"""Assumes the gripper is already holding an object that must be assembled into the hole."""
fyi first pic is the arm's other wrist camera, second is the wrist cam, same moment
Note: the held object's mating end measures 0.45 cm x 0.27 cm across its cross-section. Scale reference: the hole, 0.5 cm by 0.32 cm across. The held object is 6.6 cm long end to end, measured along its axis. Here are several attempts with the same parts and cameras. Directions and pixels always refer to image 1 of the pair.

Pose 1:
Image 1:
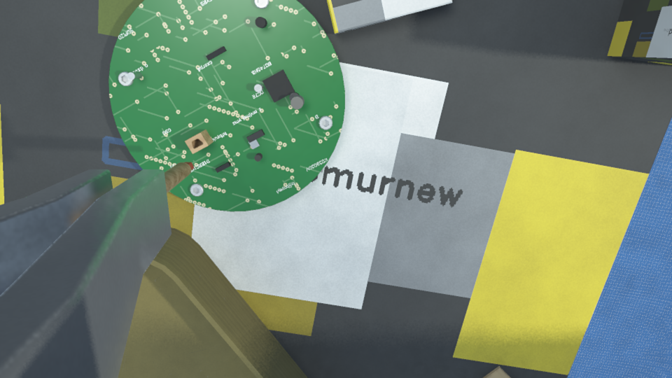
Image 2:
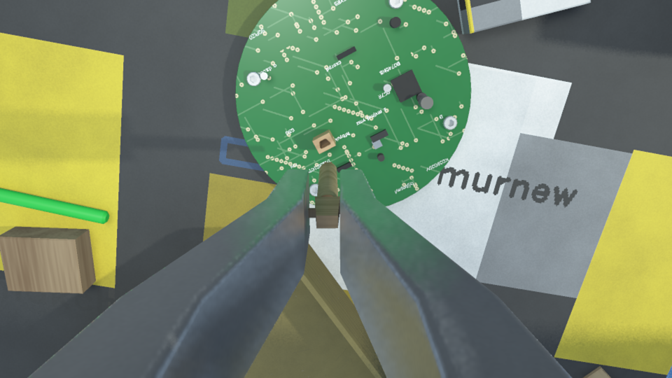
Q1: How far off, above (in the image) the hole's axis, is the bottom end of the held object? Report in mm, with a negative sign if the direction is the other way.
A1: -4.8
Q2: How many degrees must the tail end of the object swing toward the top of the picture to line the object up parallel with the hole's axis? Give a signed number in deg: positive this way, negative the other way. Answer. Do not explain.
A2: -1.2
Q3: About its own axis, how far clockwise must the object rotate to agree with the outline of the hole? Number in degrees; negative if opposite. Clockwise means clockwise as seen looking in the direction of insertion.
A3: -27.4
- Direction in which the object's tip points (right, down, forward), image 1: [-0.01, -0.28, 0.96]
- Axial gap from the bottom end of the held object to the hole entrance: 20.0 mm

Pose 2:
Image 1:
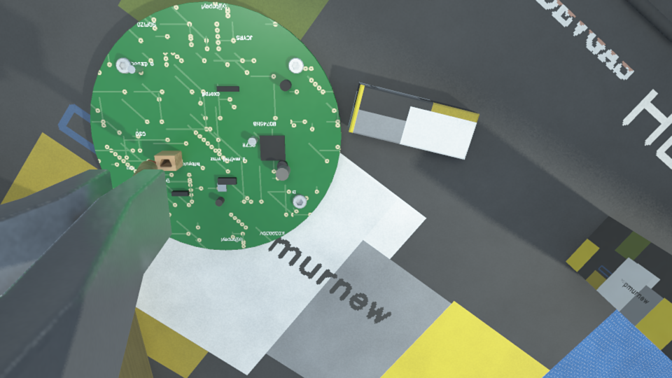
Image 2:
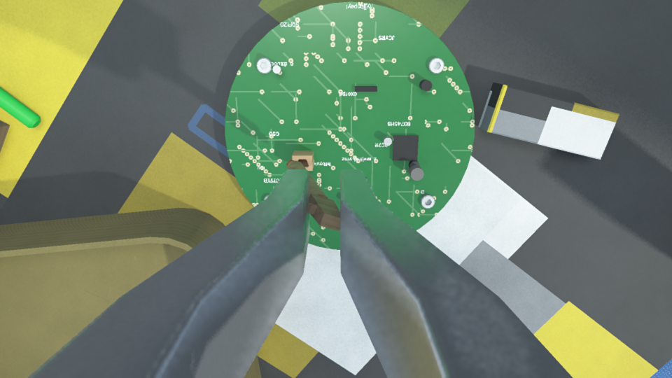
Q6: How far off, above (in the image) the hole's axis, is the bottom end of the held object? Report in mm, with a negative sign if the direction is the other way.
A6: 1.2
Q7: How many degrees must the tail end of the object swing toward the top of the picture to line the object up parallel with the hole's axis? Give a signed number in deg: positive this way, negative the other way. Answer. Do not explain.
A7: 0.0
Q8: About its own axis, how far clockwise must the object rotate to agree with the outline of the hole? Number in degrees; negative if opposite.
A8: -21.6
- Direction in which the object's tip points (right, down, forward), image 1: [-0.25, -0.30, 0.92]
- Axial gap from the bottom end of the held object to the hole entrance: 5.3 mm

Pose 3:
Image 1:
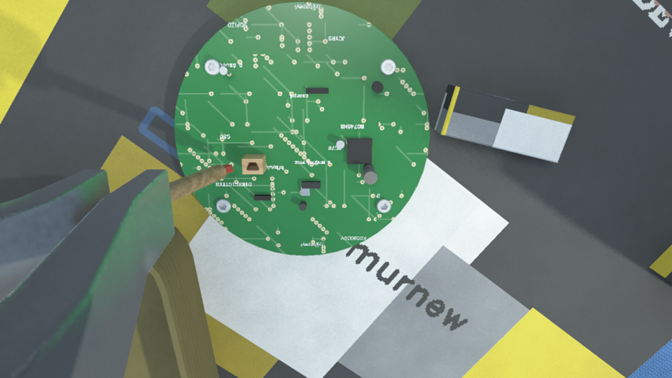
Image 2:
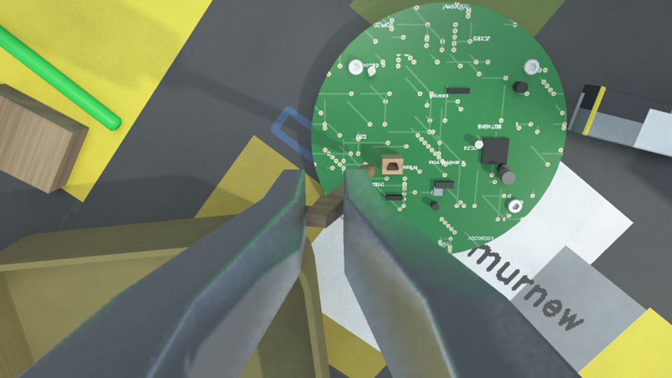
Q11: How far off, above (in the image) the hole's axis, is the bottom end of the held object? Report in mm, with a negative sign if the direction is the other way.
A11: 0.0
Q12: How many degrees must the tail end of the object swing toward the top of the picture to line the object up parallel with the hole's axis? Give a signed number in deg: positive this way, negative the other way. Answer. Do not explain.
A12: -1.1
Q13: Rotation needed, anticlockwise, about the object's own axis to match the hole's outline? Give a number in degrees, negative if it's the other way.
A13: 0.5
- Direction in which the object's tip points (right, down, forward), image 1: [0.28, -0.27, 0.92]
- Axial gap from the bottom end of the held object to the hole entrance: 1.4 mm

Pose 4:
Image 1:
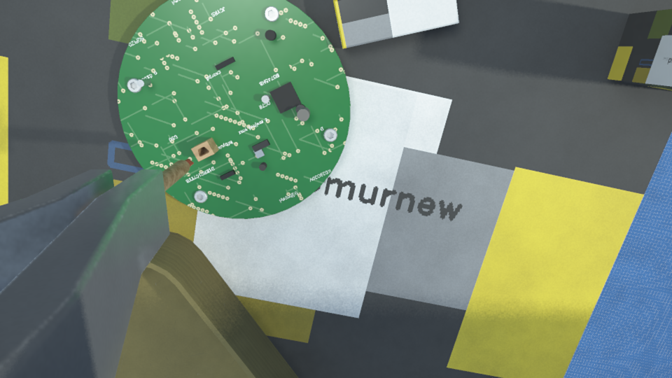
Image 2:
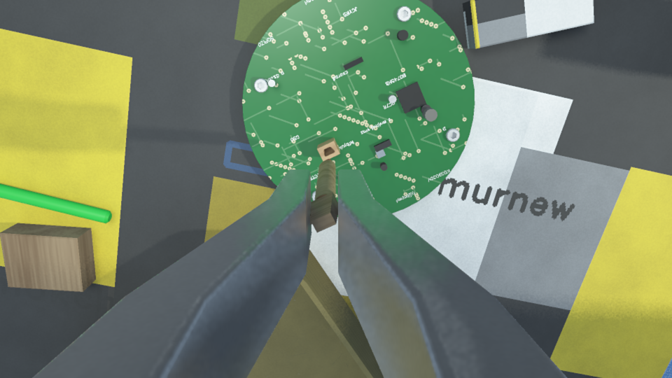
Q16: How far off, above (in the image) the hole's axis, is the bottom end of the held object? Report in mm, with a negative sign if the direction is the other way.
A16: 0.1
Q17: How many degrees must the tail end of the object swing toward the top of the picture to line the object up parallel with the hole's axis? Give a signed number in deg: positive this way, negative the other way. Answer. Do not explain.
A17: -0.1
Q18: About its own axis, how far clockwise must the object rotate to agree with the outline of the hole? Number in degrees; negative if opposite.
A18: 0.0
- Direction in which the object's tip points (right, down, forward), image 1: [-0.01, -0.30, 0.95]
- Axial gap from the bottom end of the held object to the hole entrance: 21.5 mm
